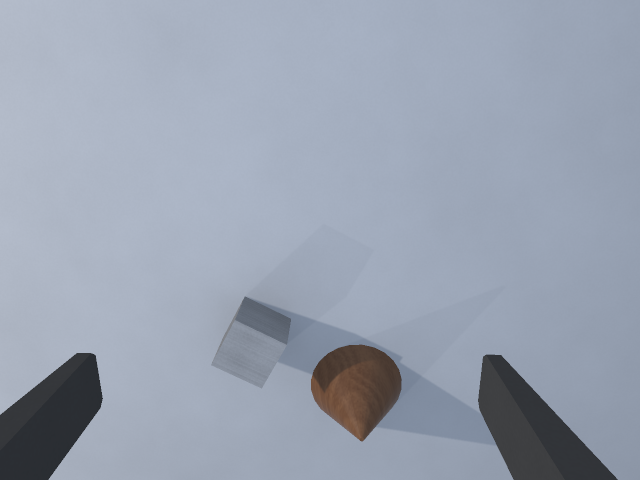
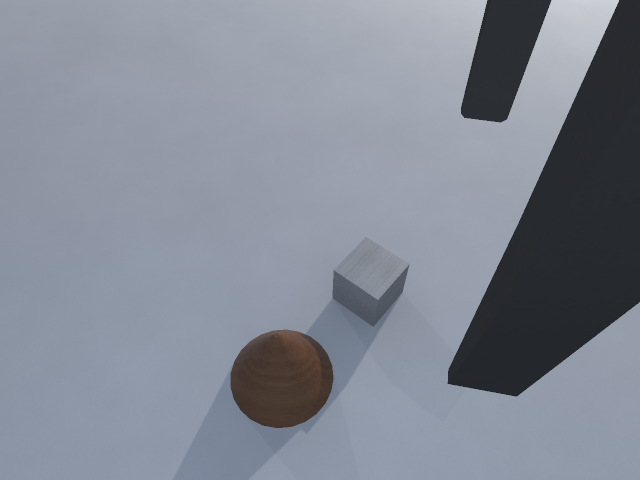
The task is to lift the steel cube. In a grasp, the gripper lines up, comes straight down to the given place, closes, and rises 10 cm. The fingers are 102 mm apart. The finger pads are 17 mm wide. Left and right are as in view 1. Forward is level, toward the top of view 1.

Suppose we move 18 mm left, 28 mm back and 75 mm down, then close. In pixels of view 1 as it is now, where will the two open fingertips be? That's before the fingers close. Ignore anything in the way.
(148, 334) and (379, 335)

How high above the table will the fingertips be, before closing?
14 mm

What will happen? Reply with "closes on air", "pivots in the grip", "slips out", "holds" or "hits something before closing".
holds

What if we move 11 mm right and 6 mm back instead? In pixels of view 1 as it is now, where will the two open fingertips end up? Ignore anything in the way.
(141, 395) and (518, 397)

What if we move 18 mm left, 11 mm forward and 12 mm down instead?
(52, 319) and (408, 320)

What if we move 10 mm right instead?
(135, 377) and (517, 379)
